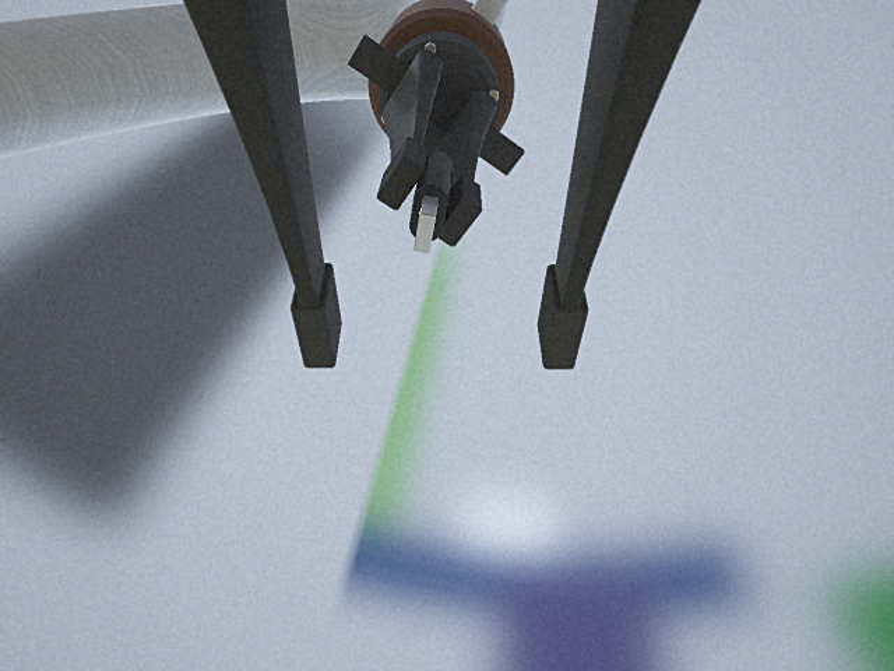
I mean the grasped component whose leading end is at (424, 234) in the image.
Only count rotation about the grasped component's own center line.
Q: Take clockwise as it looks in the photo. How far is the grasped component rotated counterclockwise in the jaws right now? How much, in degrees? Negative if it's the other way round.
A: 24.5
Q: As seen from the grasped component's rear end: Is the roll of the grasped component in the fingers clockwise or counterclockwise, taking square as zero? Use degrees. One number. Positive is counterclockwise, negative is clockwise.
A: -24.5
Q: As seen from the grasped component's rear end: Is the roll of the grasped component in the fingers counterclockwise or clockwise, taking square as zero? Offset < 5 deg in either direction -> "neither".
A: Clockwise
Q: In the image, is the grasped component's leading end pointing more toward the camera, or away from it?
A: Toward
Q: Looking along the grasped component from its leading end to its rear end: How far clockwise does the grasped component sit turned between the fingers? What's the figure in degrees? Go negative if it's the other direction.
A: -24.5
